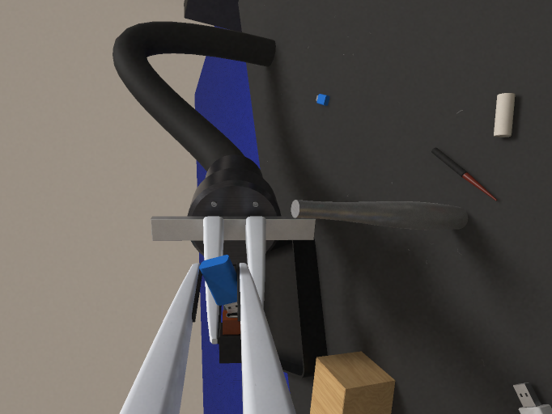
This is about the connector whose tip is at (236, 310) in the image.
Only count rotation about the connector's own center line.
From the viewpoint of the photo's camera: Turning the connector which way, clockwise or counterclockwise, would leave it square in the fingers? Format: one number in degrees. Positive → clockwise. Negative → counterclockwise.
-11
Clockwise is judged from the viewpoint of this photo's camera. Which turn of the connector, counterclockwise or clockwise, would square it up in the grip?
Counterclockwise
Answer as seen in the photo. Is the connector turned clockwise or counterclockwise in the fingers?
Clockwise
